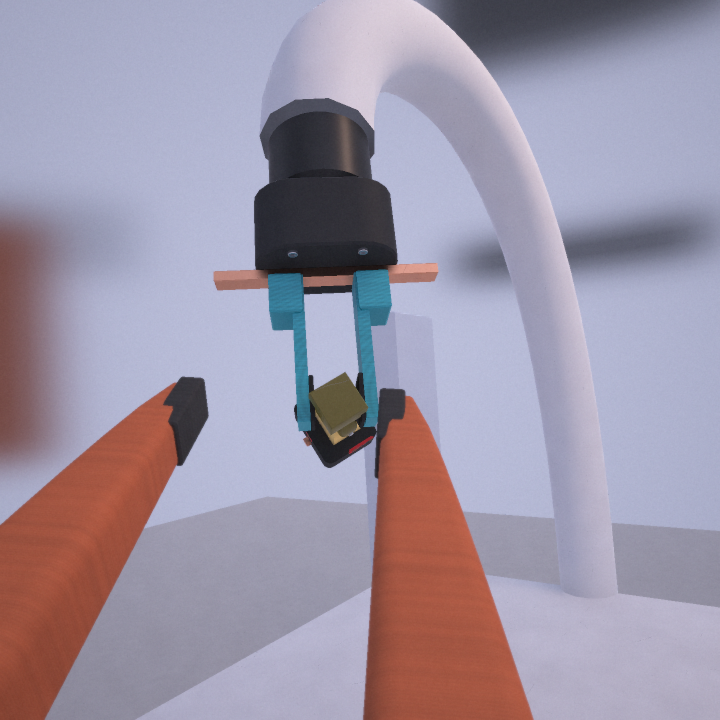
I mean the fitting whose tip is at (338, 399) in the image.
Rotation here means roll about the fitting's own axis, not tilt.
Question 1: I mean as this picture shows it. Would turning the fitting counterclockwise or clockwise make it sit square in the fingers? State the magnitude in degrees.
clockwise, 28°
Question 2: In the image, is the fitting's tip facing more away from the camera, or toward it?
toward
